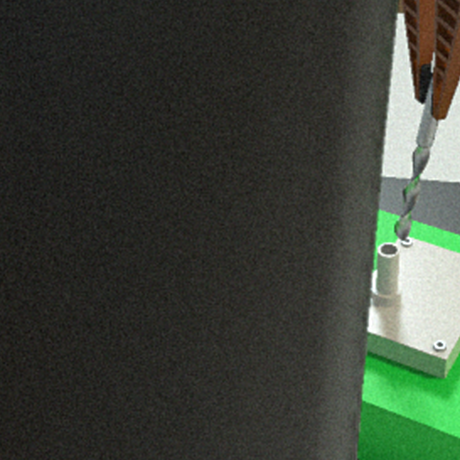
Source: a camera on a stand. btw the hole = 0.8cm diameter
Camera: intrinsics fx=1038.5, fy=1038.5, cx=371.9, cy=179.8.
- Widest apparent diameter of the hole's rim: 18 px
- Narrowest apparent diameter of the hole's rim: 11 px
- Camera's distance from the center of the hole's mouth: 47.2 cm
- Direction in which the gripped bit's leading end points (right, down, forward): [-0.19, 0.83, 0.52]
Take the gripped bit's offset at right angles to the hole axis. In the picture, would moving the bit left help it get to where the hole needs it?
Yes
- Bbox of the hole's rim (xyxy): [380, 243, 397, 255]
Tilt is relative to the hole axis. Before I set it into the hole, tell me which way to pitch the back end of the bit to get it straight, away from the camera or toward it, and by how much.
Toward the camera by 5°
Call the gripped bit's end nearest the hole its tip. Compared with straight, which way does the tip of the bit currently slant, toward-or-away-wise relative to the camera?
Toward the camera
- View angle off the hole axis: 49 deg
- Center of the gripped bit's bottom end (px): (400,236)
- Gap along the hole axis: 0.007 m
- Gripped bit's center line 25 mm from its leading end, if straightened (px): (402,192)
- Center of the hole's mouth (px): (388,249)
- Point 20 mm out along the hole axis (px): (390,215)
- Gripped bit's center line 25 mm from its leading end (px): (412,190)
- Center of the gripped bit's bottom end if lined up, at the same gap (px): (389,238)
